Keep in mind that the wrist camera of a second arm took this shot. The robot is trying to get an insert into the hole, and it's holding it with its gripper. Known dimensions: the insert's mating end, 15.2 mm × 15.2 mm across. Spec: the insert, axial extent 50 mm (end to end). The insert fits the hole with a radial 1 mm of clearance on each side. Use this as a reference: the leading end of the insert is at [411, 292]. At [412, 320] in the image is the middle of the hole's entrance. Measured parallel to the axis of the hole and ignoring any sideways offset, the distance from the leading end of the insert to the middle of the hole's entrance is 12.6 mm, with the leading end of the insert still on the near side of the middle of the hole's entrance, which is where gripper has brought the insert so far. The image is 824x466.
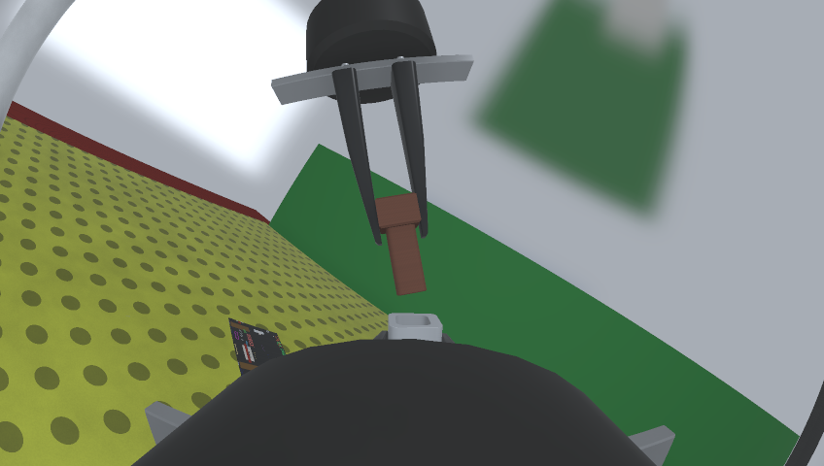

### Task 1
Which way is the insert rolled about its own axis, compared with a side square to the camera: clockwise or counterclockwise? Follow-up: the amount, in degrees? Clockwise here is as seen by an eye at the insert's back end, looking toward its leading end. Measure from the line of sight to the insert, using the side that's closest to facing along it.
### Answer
counterclockwise, 4°
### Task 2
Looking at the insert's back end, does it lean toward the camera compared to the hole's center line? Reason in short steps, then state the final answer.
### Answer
If it were straight, the insert would be seen about 78° from end-on
It's seen about 87° from end-on
Its back end leans 87 - 78 = 9° away from the camera, so its leading end points toward the camera
Answer: no
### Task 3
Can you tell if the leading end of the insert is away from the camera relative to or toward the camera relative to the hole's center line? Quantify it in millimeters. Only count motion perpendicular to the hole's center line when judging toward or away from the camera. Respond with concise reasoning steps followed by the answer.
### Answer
Leading end at [411, 292], hole at [412, 320]
Gap along the axis ≈ 12.6 mm
Pushed straight in, it lands at [410, 316]
Its miss has a component of 3.9 px away from the camera
Scale that way ≈ 0.56 px/mm
Offset = 3.9 / 0.56 = 7.0 mm
Answer: away, 7.0 mm
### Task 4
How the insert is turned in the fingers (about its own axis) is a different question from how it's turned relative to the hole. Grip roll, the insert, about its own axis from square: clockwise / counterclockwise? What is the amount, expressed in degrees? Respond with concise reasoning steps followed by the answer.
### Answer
Across its leading end, its midline runs from [397, 295] to [425, 290]
Square in the fingers, that would run from [397, 295] to [425, 290]
So it's rolled about 0°
Answer: 0°
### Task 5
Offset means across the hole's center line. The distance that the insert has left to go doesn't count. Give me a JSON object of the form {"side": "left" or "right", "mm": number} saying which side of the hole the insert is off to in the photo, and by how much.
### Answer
{"side": "left", "mm": 1.3}
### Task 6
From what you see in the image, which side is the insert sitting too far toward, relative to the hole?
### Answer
The left
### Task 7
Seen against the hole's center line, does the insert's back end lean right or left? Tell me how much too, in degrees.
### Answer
left, 13°
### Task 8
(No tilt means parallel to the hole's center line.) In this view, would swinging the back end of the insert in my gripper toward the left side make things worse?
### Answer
Yes
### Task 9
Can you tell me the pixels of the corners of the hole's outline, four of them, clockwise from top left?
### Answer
[395, 314], [427, 315], [432, 325], [396, 324]
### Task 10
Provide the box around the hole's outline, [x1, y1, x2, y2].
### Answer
[395, 314, 432, 325]
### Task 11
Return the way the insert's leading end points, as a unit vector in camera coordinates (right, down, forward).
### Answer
[0.18, 0.97, -0.13]
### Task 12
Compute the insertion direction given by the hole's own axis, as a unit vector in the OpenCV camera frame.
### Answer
[-0.05, 1.00, 0.02]
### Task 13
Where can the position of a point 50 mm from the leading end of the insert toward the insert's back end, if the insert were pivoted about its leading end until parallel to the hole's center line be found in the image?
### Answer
[415, 196]
